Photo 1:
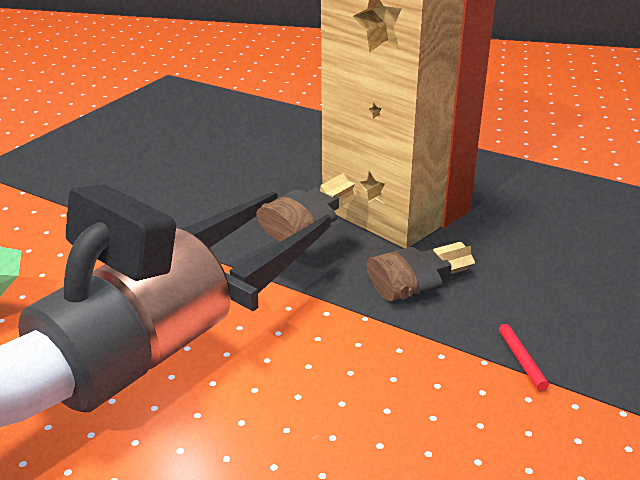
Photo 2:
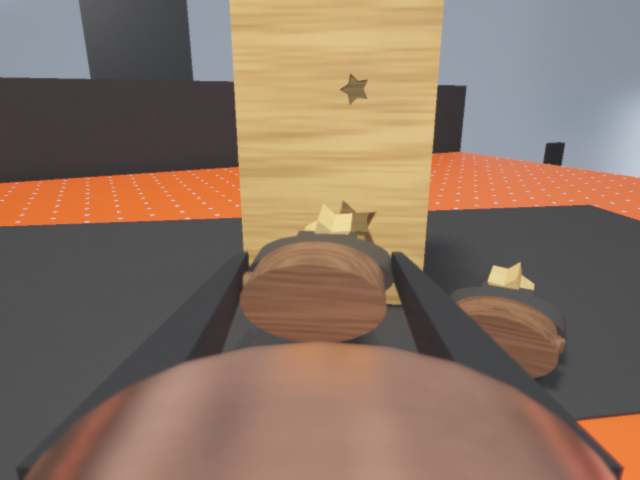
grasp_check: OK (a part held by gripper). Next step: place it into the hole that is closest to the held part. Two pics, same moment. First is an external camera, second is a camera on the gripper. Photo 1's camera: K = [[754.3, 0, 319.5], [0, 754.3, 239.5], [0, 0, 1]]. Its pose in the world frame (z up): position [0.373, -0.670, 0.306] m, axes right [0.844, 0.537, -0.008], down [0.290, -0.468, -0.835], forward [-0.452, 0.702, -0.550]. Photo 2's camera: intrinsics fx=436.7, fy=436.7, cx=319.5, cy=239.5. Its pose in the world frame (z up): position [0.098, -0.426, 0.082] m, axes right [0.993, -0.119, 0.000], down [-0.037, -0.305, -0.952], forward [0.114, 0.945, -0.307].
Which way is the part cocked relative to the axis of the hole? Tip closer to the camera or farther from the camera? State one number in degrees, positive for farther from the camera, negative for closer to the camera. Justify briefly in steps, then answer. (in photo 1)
Tip at (347, 186)
50 mm back along its center line: (298, 213)
If it were straight, that would be at (299, 211)
The difference has a component of 1.5 px farther from the camera
At about 0.84 px/mm, that's 1.5 / 0.84 = 1.8 mm
Its tail end leans asin(1.8 / 50) = 2° that way, so its tip points closer to the camera
Answer: -2
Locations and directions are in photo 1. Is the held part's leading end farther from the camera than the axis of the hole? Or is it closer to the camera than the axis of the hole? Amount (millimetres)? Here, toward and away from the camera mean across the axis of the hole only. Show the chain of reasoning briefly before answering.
Photo 1: tip at (347, 186), hole at (372, 188)
Photo 2: tip at (331, 226), hole at (351, 228)
Let g be the gap along the axis, d the offset away from photo 1's camera, and s the offset downward in photo 1
s ≈ -10.5 mm
In photo 1 it looks 16.0 mm out along the axis: 0.74 g + 0.67 d + 0.01 s = 16.0
In photo 2 it looks -8.8 mm across the axis (right is positive): -0.74 d + 0.68 s = -8.8
Solving: g = 19.7 mm, d = 2.2 mm
Answer: 2.2 mm farther
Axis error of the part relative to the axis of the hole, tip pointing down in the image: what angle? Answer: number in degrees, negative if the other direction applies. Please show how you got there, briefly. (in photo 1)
Tip at (347, 186)
50 mm back along its center line: (298, 213)
If it were straight, that would be at (299, 211)
The difference has a component of 1.1 px down in the image
At about 1.42 px/mm, that's 1.1 / 1.42 = 0.8 mm
Its tail end leans asin(0.8 / 50) = 1° that way, so its tip points up in the image
Answer: -1
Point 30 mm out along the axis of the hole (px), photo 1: (346, 203)
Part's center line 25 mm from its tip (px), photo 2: (326, 247)
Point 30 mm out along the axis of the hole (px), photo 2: (350, 249)
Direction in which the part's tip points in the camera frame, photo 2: [0.10, -0.34, 0.94]
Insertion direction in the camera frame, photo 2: [0.08, -0.31, 0.95]
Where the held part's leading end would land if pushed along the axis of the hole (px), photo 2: (333, 215)
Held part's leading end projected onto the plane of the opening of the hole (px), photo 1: (364, 177)
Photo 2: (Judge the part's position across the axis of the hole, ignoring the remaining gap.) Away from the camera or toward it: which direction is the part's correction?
Away from the camera.
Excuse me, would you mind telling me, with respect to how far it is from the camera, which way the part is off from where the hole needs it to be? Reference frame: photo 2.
Too near the camera
